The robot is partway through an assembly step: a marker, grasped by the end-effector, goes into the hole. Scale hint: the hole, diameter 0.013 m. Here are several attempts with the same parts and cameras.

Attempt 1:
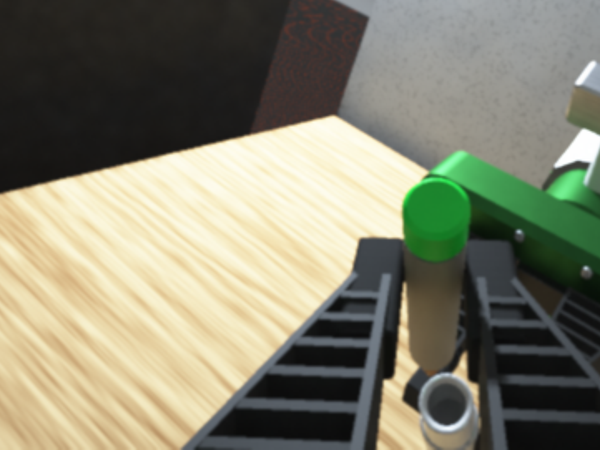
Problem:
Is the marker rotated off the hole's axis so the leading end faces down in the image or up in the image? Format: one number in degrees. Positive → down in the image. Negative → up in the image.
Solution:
0

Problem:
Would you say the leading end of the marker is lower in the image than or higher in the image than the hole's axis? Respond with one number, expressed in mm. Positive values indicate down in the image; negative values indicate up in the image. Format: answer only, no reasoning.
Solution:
-1

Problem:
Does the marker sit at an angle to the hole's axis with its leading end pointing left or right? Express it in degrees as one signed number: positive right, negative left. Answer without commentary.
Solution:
-4

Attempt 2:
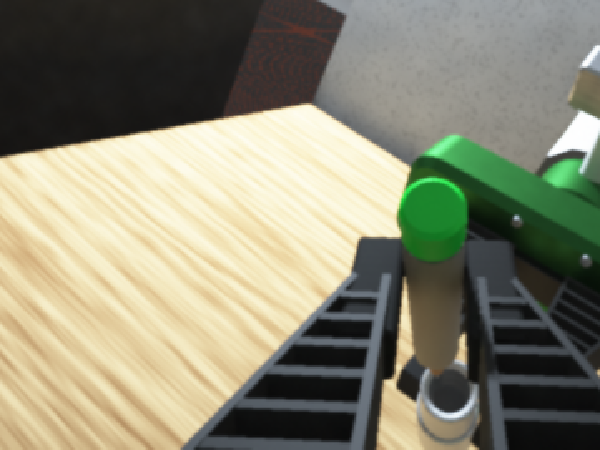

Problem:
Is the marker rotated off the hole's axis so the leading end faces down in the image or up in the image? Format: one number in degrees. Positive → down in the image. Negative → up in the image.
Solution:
0

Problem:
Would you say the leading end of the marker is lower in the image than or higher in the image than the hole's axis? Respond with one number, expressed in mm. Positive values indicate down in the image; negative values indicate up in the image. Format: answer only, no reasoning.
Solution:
-2

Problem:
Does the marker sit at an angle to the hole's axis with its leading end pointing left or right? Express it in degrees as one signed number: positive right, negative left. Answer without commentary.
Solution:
1

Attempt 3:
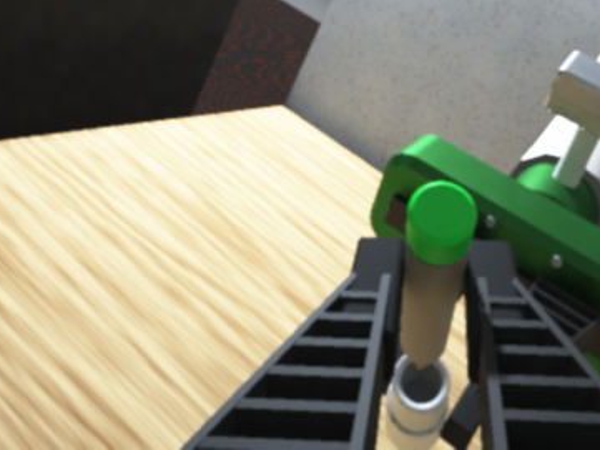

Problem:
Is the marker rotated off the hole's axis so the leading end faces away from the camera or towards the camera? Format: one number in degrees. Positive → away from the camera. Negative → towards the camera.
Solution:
3

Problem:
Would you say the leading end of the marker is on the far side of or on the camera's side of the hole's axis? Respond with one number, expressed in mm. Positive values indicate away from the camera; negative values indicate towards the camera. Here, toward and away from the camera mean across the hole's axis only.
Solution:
1

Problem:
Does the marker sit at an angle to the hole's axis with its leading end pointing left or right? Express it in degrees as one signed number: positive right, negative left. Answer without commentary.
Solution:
0

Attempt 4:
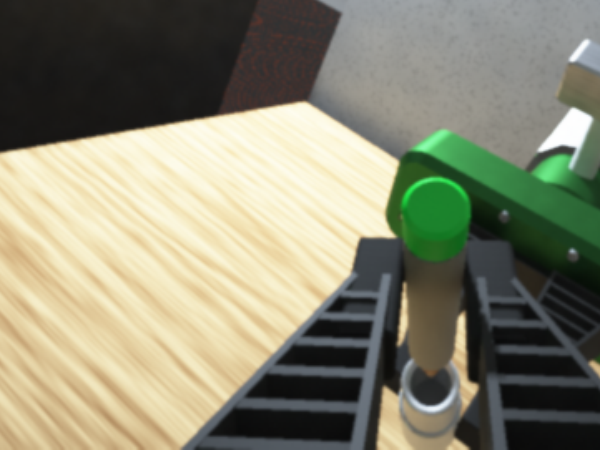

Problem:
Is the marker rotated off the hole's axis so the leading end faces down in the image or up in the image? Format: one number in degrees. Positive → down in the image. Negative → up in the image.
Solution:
0

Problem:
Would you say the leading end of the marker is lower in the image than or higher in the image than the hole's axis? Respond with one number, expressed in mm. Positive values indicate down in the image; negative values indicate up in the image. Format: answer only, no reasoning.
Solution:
0

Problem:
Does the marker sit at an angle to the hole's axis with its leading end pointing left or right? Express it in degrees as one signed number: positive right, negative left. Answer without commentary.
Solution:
0

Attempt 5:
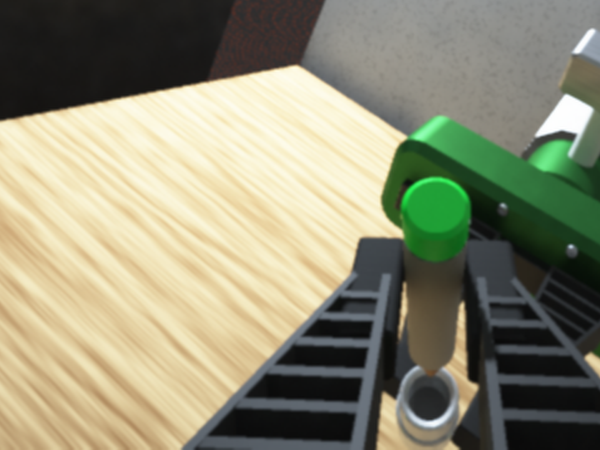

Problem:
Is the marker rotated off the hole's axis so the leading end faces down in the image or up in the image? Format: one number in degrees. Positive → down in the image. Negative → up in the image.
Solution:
4

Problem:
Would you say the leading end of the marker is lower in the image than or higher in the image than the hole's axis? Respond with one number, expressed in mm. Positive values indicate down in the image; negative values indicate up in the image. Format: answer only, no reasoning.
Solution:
-5

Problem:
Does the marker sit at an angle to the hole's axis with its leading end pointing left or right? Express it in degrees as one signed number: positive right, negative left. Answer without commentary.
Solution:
1

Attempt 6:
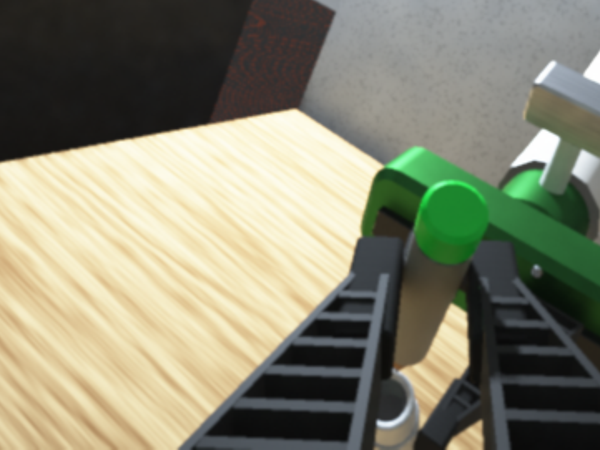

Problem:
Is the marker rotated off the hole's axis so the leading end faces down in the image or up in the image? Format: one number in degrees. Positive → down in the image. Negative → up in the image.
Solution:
-1

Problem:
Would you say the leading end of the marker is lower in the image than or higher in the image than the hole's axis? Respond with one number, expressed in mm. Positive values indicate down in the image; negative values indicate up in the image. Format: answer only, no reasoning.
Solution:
-3

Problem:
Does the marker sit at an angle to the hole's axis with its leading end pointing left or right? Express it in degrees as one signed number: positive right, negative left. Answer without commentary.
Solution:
-8

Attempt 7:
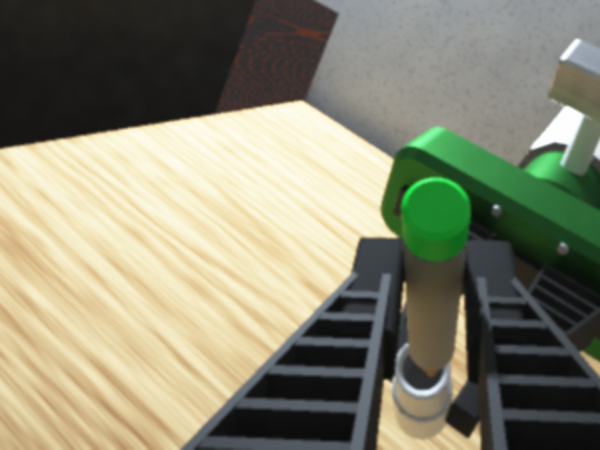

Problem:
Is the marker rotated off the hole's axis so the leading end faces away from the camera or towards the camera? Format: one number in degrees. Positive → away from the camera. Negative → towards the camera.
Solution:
0

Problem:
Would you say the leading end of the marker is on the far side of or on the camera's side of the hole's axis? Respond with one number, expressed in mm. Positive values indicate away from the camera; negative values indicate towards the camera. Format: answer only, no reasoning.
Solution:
-5

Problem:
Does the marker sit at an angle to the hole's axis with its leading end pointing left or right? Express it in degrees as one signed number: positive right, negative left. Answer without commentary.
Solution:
0

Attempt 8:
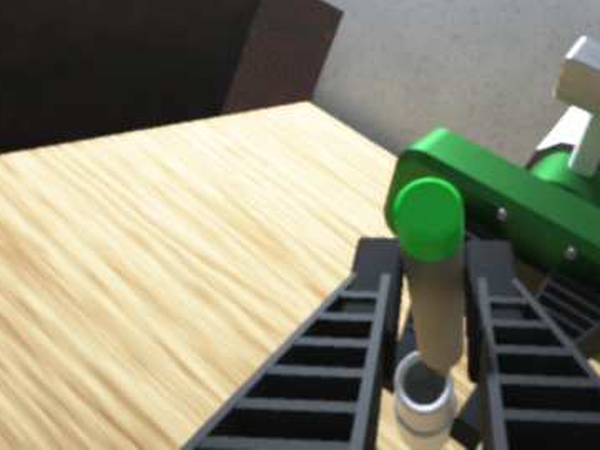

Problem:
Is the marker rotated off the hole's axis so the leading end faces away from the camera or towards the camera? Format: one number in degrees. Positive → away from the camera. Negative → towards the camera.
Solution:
0

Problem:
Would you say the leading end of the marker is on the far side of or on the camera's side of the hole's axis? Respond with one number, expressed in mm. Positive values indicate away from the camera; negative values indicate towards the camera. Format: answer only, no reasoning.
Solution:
0

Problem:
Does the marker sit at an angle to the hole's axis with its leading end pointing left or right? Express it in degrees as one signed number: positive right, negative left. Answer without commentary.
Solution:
2
